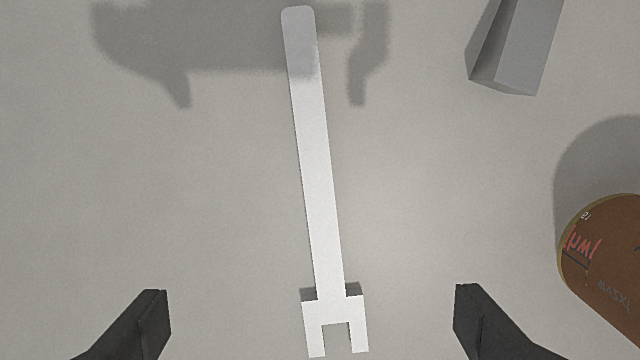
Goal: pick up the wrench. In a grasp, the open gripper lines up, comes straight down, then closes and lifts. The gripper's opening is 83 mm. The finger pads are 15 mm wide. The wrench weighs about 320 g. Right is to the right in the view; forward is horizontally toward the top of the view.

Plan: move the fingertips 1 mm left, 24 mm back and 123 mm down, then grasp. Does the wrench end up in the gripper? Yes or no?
Yes
